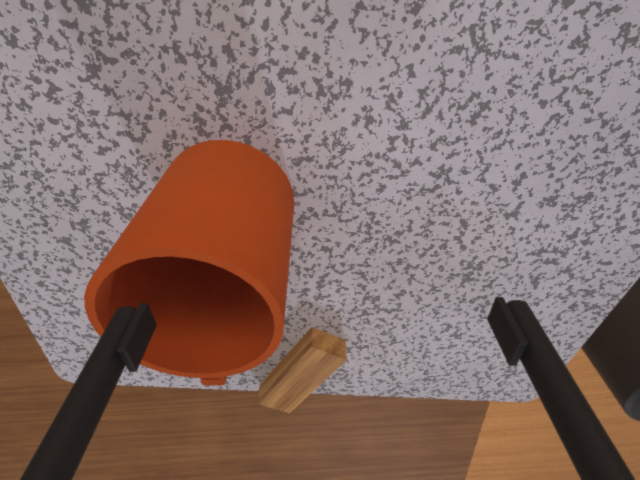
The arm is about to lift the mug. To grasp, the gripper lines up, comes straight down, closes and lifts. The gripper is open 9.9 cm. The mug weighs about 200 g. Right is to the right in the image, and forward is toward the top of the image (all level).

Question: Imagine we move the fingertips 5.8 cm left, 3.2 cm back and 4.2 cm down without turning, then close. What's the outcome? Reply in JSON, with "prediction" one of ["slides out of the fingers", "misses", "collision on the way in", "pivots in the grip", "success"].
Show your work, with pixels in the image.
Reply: Open fingertips: [73, 289] and [300, 285]
Their height above the table: 6.5 cm
Way in: clear.
The fingers overlap it by 2.4 cm from their tips.
Width at the pads: 7.1 cm
Once gripped, the pads press on it head-on.
Weight: about 200 g
Center of mass: [217, 252], 0.3 cm horizontally from the middle of where it's gripped
The pads can hold that.
Answer: {"prediction": "success"}

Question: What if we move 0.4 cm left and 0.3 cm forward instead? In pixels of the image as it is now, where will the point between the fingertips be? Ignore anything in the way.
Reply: [307, 302]

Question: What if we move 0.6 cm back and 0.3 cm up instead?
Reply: [321, 331]

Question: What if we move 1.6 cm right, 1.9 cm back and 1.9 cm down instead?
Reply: [364, 307]

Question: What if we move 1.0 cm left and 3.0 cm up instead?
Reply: [277, 411]
